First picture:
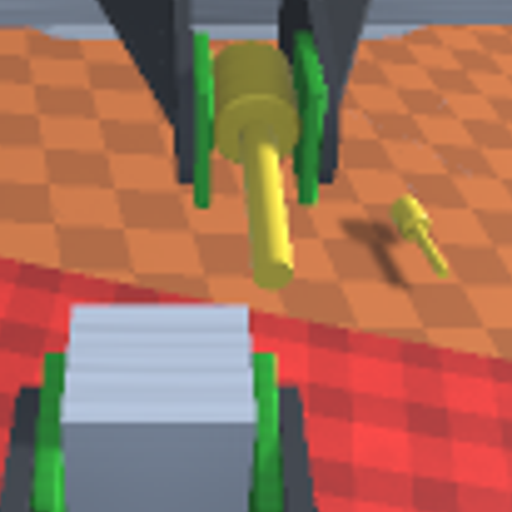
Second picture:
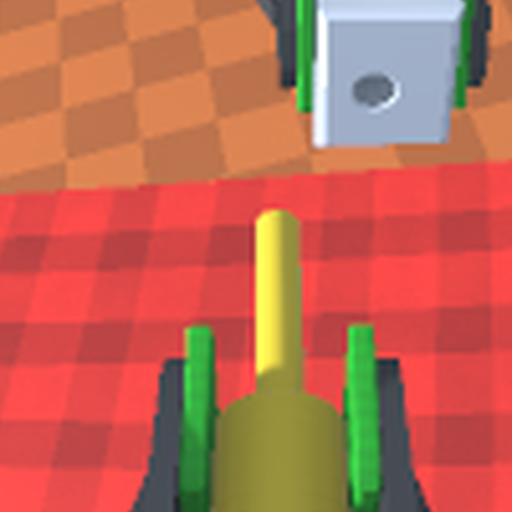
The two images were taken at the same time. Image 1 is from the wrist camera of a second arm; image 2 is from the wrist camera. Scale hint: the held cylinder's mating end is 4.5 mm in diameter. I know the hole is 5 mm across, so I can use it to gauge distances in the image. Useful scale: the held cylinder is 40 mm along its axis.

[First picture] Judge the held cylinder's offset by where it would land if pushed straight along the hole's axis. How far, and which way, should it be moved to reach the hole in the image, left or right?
11.0 mm left
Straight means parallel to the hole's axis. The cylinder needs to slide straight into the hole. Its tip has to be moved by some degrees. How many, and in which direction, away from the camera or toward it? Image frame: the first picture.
5.2 degrees, toward the camera.
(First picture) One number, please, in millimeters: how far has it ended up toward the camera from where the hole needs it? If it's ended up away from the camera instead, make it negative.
-2.3 mm
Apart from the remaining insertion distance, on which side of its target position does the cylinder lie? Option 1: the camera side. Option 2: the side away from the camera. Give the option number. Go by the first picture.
2
